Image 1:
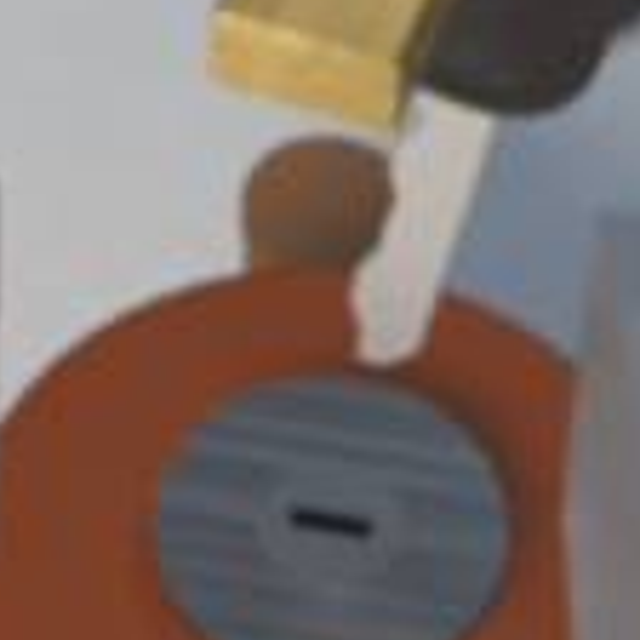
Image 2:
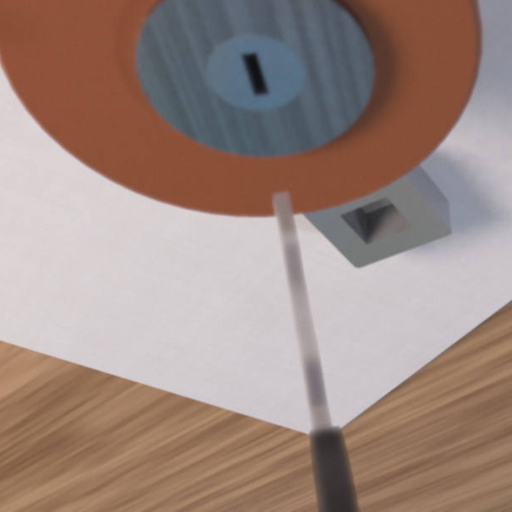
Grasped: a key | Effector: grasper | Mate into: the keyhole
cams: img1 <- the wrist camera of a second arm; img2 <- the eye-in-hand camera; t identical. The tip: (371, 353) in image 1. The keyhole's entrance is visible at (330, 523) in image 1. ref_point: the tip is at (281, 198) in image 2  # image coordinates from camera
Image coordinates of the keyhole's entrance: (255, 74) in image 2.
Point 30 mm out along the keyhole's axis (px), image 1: (345, 328)
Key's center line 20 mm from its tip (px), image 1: (426, 187)
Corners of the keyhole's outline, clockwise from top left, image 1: (291, 505), (373, 520), (369, 540), (287, 525)
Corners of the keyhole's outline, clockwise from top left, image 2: (240, 54), (256, 51), (269, 93), (254, 95)
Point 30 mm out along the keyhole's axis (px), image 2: (237, 249)
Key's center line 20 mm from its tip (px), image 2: (307, 347)
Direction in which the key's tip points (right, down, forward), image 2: [-0.18, -0.80, 0.57]
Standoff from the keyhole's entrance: 21.2 mm
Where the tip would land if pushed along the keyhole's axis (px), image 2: (289, 81)
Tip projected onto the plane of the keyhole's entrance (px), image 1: (359, 487)
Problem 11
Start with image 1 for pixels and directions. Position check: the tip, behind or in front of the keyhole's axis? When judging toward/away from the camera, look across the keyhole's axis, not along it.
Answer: Behind
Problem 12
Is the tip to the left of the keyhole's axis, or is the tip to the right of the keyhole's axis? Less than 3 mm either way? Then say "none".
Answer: none
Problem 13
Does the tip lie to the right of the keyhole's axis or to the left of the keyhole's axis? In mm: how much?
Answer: Right, 2.4 mm
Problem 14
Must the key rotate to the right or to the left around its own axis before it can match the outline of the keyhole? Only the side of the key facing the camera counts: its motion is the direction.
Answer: Right
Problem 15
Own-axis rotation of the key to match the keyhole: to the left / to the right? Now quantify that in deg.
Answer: Right, 10 deg
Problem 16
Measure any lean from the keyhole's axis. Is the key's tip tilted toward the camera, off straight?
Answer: Yes.
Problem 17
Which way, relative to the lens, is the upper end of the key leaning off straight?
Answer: Away from the lens
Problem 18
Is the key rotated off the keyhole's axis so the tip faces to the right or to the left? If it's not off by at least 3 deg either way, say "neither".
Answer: Left
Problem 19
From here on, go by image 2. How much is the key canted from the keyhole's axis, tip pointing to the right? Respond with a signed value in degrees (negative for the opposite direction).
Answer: -11
